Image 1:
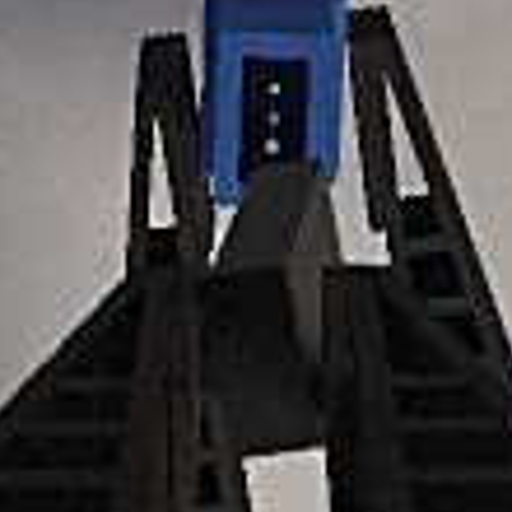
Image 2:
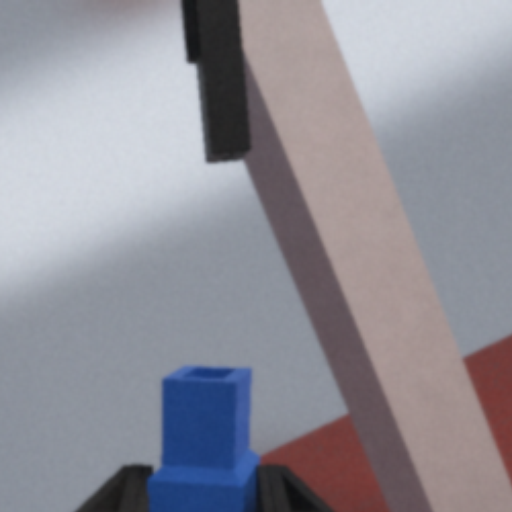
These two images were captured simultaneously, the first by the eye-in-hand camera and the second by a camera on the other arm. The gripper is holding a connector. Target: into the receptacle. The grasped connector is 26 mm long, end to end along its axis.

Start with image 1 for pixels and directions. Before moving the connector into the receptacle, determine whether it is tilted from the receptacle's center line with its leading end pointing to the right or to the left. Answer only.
right
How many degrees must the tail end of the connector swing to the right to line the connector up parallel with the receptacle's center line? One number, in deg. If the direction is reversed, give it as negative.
7
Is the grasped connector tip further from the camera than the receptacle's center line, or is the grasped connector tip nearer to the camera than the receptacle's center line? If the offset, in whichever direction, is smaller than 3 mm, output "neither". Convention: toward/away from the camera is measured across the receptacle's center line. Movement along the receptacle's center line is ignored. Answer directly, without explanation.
neither
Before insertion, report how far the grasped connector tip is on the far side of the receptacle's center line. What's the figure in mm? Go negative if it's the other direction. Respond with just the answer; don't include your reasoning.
0.6
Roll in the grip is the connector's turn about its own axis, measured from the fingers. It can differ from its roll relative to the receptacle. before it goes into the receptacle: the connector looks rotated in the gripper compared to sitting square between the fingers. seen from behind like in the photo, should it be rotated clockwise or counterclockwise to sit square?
clockwise
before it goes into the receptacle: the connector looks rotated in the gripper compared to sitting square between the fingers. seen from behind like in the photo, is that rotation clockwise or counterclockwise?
counterclockwise
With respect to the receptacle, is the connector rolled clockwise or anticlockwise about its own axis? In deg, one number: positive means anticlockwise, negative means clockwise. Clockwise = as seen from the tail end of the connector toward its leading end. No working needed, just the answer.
14
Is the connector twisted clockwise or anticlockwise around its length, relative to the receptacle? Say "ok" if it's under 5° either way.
anticlockwise
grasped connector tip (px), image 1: (302, 230)
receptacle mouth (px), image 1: (273, 122)
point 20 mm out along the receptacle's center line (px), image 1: (276, 193)
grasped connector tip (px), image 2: (227, 158)
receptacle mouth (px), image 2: (209, 373)
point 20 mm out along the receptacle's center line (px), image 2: (212, 218)
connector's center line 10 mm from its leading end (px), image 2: (219, 73)
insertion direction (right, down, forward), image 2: [-0.02, 0.97, 0.25]
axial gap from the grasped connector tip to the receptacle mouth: 27.4 mm
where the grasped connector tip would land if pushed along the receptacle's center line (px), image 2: (222, 374)
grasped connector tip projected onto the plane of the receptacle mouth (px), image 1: (295, 128)
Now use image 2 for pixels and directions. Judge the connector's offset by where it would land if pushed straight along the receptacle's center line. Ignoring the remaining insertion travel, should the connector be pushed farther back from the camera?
Yes.
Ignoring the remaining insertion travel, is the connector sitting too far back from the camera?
No.
